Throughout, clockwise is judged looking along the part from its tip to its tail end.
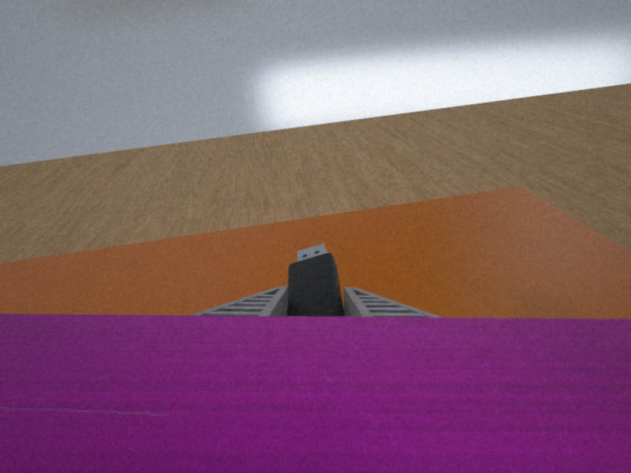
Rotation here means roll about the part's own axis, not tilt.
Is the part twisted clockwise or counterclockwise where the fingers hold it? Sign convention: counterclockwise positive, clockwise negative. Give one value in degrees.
-18
